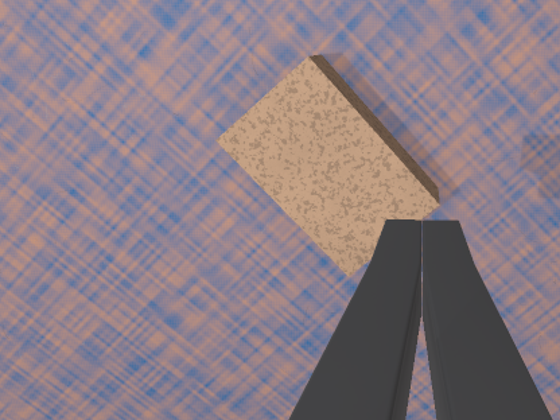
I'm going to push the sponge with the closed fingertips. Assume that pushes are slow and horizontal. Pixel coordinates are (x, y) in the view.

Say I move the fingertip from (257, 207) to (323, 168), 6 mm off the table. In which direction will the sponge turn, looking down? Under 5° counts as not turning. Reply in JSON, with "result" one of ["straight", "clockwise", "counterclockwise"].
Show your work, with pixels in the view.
In the view, it goes mostly right.
The center of mass is at (335, 165). Projected to the push's height, it's at (337, 161).
The push's line passes through the center of mass.
Pushing right, through the center of mass, slides it with almost no turn.
Answer: {"result": "straight"}
